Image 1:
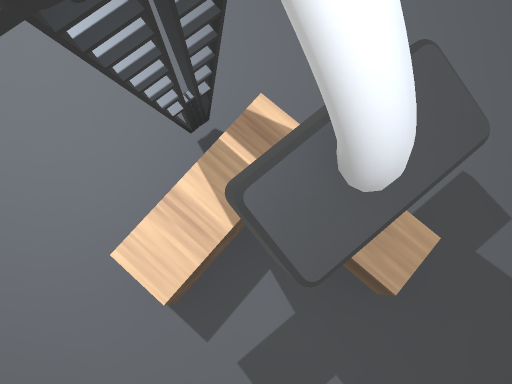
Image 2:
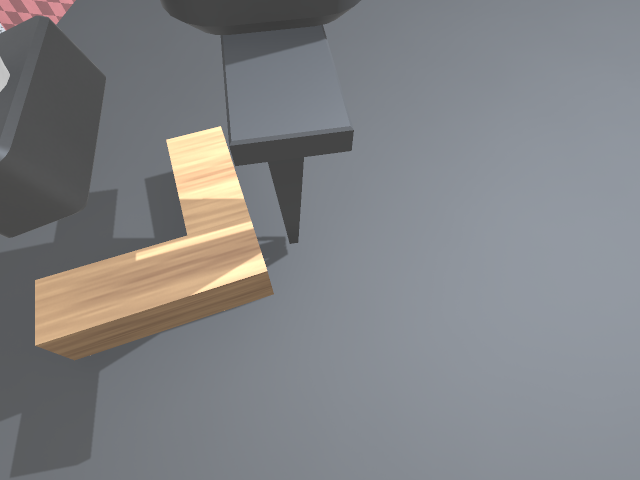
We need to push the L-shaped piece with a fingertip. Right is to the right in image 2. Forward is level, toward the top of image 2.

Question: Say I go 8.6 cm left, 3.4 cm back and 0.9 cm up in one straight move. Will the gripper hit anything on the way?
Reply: Yes.
